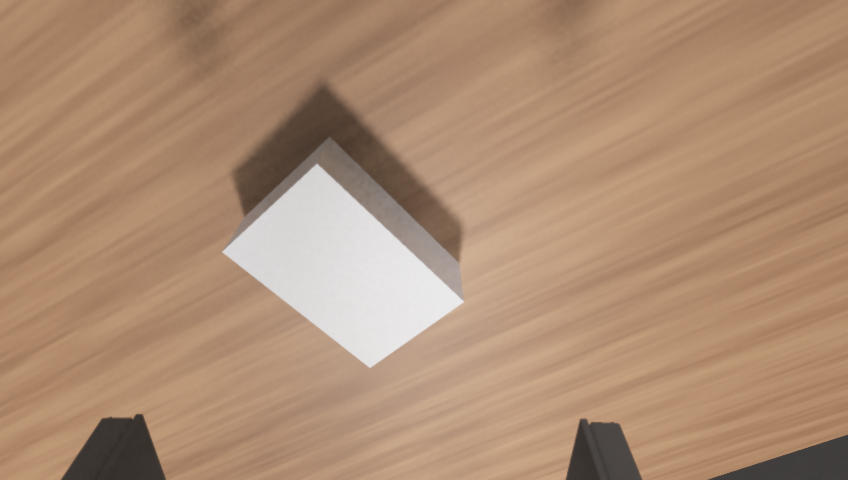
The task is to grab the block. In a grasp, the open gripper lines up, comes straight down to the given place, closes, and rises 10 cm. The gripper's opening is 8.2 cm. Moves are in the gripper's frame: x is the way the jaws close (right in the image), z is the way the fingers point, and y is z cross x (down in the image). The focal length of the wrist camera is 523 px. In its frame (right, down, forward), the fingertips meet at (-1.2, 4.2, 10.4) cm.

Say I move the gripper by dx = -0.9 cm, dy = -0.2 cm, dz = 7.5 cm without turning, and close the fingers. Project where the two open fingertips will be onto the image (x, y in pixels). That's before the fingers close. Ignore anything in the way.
(228, 247) and (485, 251)

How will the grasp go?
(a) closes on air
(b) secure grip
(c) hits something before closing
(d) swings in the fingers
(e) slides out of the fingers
b
